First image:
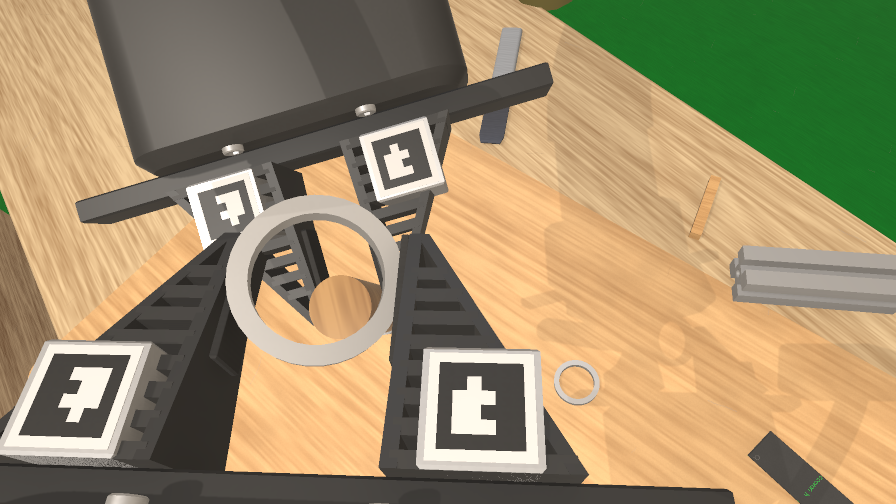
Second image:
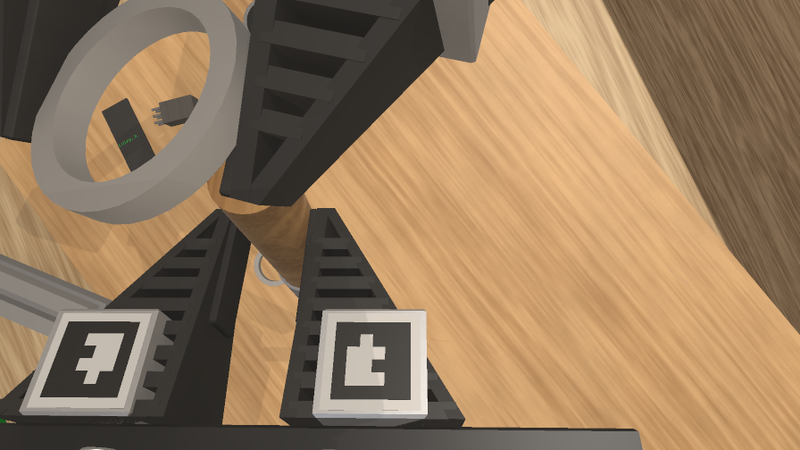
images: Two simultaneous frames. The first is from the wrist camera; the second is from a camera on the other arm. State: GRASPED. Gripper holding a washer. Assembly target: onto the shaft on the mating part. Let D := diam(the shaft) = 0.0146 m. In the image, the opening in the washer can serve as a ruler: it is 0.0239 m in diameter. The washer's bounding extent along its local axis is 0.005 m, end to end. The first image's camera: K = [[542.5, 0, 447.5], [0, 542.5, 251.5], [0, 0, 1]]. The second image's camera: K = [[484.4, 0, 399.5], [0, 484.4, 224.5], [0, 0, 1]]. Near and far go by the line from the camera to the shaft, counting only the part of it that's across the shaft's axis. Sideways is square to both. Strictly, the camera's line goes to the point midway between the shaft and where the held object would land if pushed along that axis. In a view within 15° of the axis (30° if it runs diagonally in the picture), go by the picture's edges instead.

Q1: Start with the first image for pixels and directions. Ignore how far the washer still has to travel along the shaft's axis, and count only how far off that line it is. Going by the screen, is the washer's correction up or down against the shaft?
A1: The correction is down on the screen.

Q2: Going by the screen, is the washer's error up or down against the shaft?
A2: The error is up on the screen.

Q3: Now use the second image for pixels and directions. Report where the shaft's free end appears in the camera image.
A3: (248, 176)

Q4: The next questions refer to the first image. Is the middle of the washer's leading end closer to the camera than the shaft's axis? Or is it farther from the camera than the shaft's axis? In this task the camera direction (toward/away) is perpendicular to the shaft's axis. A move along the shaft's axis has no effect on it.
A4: Closer

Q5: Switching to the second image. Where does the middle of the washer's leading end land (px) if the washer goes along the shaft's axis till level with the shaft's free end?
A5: (225, 193)

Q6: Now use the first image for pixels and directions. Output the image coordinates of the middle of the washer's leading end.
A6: (318, 281)

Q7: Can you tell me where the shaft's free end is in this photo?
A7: (340, 306)

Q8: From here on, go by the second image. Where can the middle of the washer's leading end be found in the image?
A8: (157, 110)

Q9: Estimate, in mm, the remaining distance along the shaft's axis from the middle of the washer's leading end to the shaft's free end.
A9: 23.9 mm

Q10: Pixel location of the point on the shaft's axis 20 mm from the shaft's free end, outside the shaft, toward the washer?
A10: (201, 106)

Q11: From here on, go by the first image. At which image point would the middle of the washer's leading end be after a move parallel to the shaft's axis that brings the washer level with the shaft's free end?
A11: (351, 288)

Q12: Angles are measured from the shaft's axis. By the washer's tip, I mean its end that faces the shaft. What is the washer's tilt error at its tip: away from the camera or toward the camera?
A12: The tip is off by 16° away from the camera.

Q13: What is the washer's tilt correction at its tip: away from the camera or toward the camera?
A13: The tip needs 16° toward the camera.

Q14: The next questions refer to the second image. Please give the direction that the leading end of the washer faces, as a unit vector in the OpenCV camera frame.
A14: [0.34, 0.33, 0.88]
